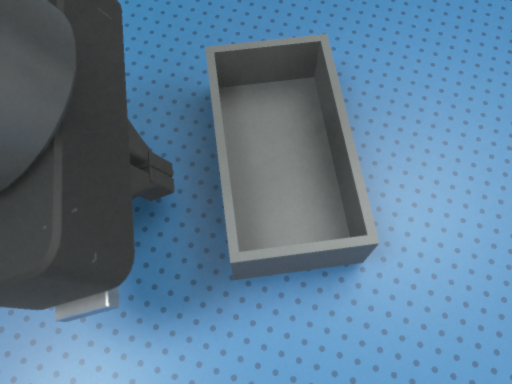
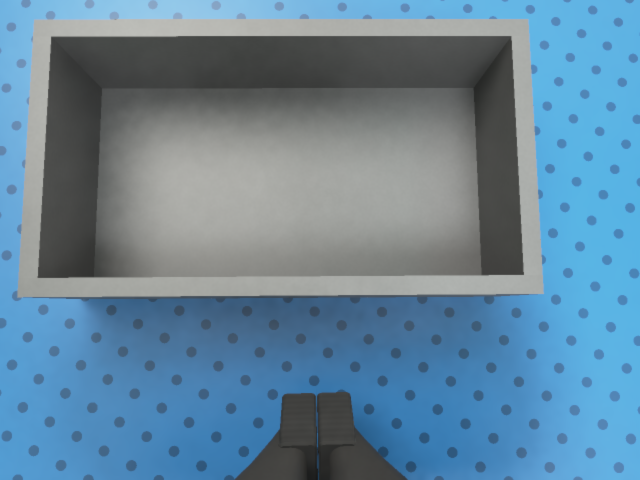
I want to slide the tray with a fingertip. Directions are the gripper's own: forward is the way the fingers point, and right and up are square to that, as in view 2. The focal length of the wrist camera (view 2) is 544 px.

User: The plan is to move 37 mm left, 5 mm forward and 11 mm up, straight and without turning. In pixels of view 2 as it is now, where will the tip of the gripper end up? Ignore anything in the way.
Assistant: [159, 371]

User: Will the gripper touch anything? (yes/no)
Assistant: no
